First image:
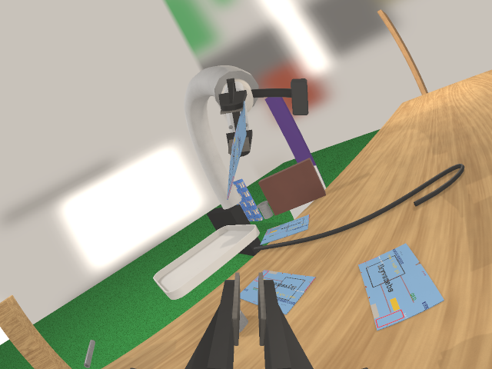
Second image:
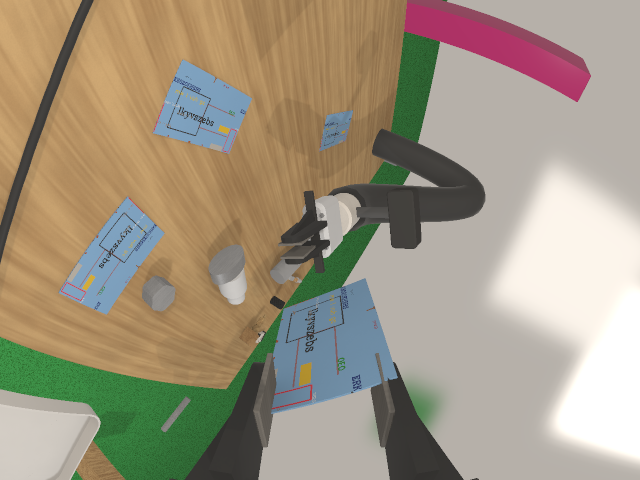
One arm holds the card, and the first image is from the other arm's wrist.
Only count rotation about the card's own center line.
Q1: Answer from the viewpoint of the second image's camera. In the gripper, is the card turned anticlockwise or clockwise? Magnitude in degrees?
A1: anticlockwise, 23°

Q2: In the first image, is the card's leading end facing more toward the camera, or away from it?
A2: toward
